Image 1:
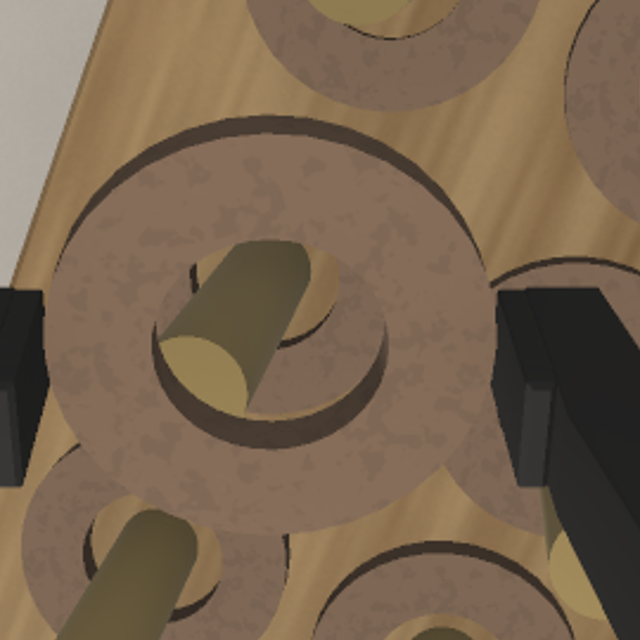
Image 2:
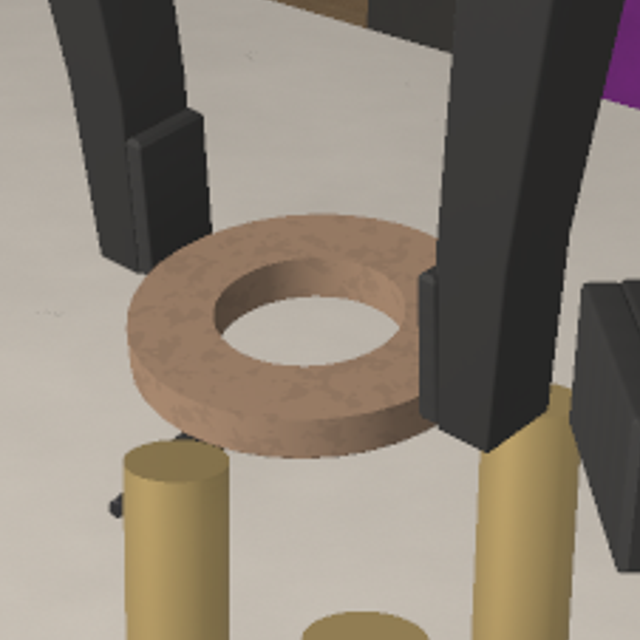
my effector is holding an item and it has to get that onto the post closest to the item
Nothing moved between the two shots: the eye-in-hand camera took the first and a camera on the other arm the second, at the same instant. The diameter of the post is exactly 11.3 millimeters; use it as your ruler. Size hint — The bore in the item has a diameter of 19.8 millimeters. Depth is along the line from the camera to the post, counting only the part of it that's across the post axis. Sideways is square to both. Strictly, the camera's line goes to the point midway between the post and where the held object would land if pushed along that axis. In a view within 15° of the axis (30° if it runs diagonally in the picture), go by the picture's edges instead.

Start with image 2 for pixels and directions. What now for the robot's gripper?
Tilt the item's back end 4° right and 14° away from the camera, pivoting on its leading end. Move the item 14.0 mm left. Then push it straight on.
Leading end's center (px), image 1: (270, 322)
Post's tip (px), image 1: (189, 393)
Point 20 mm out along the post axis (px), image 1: (145, 460)
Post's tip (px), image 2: (176, 460)
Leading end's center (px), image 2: (311, 349)
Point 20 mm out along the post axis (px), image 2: (175, 281)
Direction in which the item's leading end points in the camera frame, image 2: [0.07, 0.81, 0.58]
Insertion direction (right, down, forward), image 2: [0.01, 0.93, 0.36]
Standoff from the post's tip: 12.3 mm
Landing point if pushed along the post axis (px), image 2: (309, 458)
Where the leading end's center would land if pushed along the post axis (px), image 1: (287, 291)
